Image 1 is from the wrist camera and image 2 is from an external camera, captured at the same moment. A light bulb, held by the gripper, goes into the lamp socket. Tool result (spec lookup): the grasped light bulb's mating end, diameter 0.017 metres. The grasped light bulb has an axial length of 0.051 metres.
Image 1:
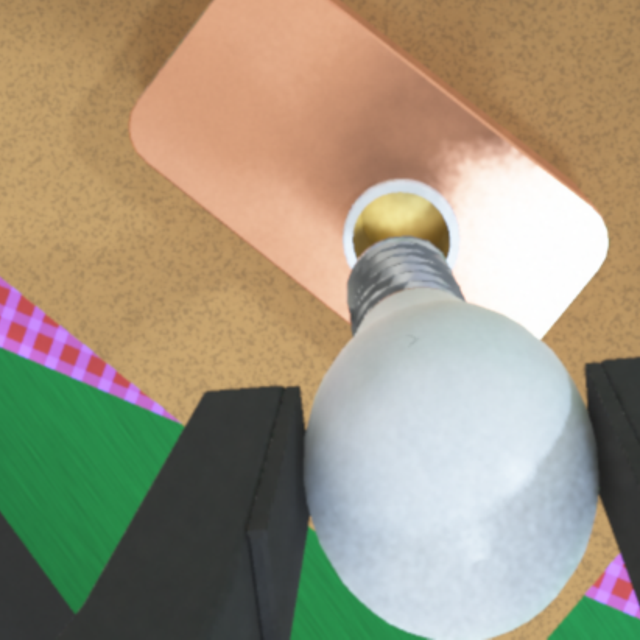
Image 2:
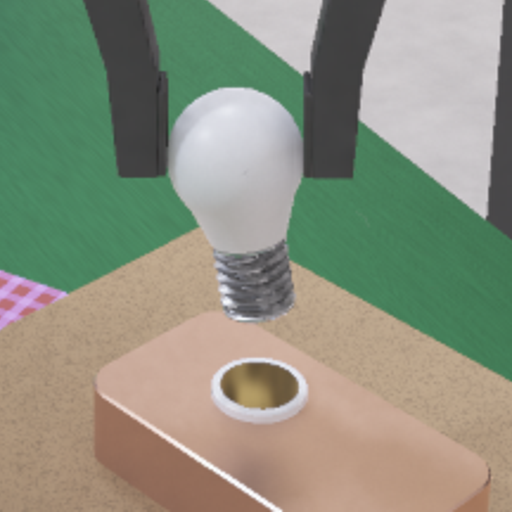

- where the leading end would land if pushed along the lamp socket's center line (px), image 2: [256, 383]
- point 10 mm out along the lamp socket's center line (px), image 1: [398, 259]
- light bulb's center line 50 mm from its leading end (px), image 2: [226, 96]
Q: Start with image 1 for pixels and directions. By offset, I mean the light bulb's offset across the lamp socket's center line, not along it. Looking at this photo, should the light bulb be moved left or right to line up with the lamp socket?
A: It should be moved left.
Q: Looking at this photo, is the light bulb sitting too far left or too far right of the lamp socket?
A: It's sitting too far right.
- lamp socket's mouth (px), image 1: [401, 240]
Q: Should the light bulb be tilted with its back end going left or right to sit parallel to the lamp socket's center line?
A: left
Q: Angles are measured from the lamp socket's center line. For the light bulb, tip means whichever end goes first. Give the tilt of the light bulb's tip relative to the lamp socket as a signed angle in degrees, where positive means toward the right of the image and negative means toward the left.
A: -11.5°
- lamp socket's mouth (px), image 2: [259, 385]
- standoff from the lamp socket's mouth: 20.2 mm
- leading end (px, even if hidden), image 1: [399, 285]
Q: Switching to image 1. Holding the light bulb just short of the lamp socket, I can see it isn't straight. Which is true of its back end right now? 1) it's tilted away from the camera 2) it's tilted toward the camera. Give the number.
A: 1
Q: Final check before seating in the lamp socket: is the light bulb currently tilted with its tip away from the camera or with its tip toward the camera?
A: It is tilted with its tip 5.4° toward the camera.
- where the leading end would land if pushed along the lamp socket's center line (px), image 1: [404, 243]
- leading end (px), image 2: [259, 307]
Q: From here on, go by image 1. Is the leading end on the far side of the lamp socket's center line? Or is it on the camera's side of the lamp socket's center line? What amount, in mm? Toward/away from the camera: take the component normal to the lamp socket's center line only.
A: far side, 0.4 mm
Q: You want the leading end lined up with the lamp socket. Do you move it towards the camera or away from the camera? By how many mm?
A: towards, 0.4 mm
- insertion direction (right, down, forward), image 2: [-0.01, 0.93, 0.36]
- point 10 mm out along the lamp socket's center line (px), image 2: [260, 347]
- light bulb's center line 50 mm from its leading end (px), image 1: [483, 572]
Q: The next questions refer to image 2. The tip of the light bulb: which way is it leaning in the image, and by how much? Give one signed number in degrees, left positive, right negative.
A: -10.2°
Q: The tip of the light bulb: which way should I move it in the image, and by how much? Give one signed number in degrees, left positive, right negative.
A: 10.2°
